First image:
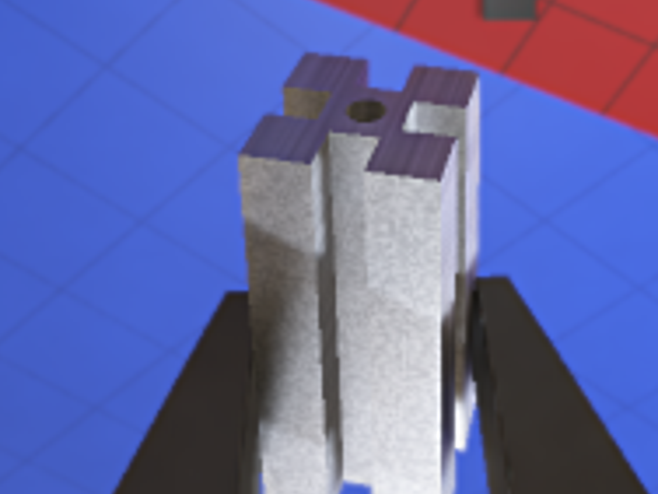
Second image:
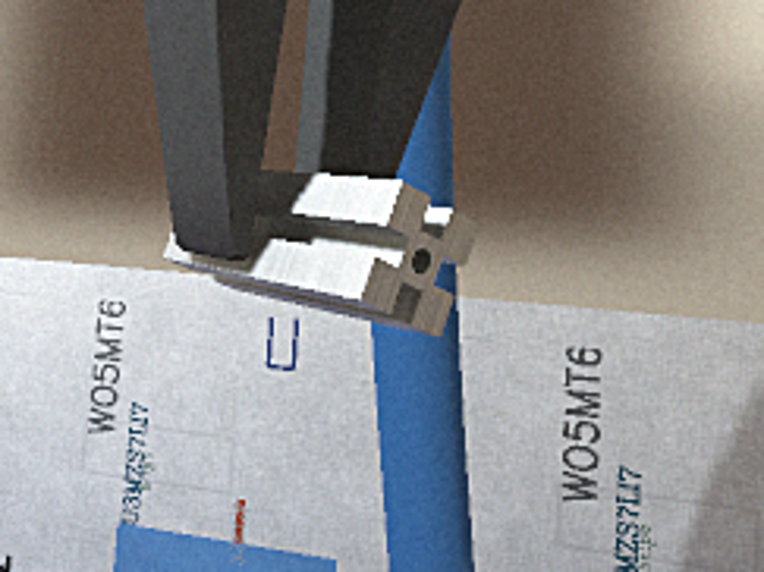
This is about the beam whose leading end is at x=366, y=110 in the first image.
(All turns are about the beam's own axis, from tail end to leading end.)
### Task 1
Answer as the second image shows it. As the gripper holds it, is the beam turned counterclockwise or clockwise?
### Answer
clockwise
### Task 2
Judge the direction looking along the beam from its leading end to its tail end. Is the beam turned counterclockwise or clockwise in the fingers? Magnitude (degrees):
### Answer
clockwise, 17°
